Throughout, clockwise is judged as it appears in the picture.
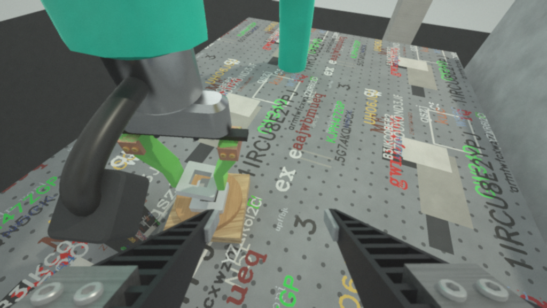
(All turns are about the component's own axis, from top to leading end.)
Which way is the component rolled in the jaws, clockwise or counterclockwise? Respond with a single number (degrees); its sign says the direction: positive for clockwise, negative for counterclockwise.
3
